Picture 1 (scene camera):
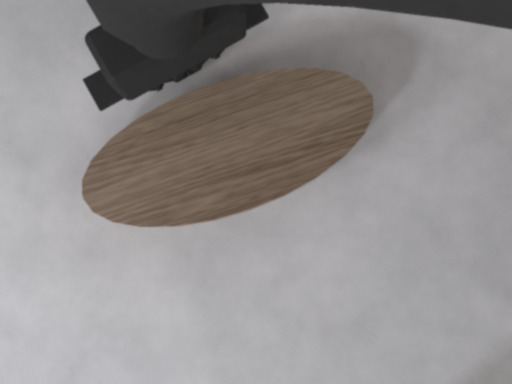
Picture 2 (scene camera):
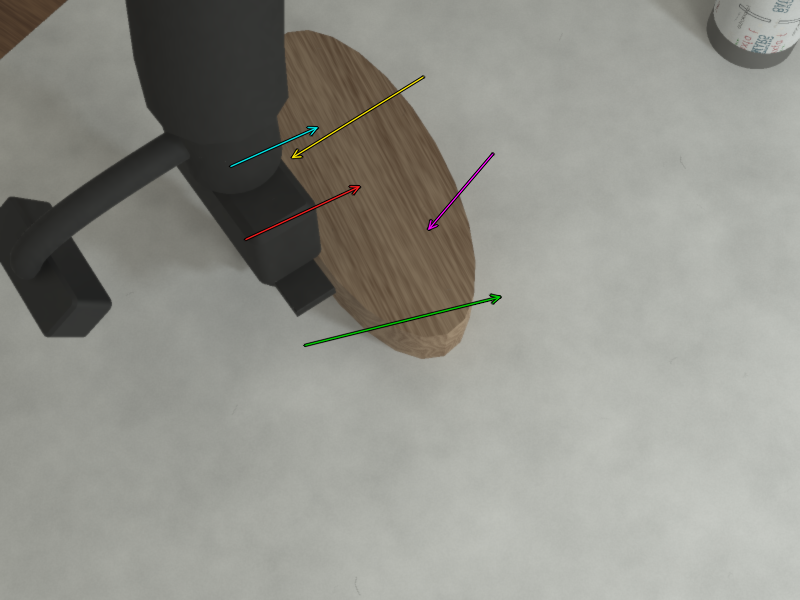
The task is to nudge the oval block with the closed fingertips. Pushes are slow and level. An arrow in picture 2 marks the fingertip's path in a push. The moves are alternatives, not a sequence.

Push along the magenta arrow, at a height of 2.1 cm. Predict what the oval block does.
It slides, and turns clockwise by about 20° (seen from above).

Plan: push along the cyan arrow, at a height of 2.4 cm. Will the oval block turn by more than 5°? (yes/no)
yes
